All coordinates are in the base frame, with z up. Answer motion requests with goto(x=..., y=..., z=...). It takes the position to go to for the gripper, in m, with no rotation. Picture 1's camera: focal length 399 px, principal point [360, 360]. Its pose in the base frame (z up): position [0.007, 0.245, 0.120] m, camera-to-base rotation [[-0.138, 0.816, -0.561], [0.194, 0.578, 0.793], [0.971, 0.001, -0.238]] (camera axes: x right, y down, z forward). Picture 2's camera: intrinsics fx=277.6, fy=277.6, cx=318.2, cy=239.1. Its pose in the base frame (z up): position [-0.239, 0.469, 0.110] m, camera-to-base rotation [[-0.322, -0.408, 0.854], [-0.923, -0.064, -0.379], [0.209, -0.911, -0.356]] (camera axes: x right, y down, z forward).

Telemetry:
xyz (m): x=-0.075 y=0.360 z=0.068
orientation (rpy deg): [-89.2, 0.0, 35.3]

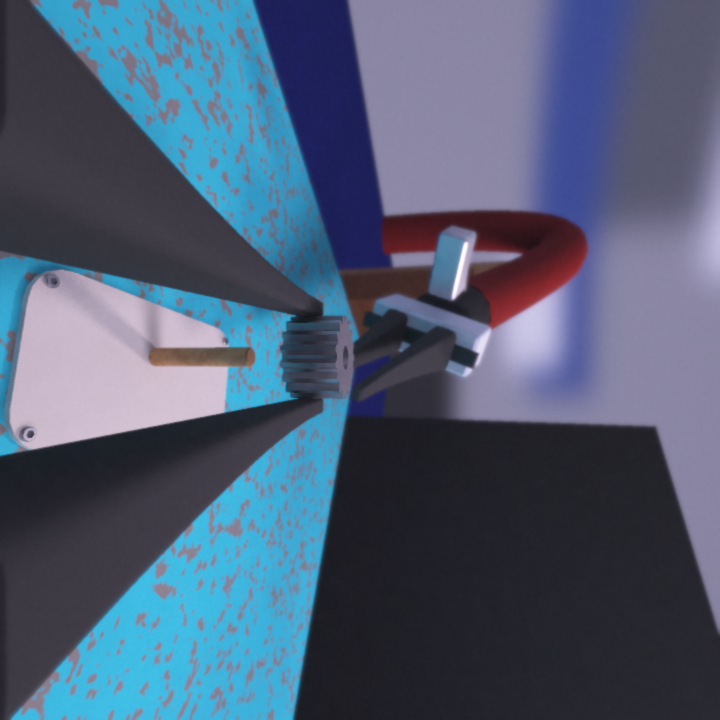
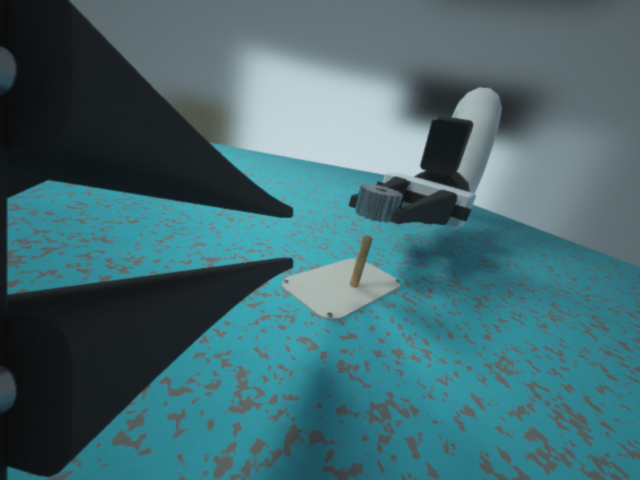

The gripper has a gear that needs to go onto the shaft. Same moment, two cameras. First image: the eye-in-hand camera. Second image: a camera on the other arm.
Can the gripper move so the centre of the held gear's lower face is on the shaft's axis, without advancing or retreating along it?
goto(x=-0.075, y=0.360, z=0.068)

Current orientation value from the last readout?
[-89.2, 0.0, 35.3]
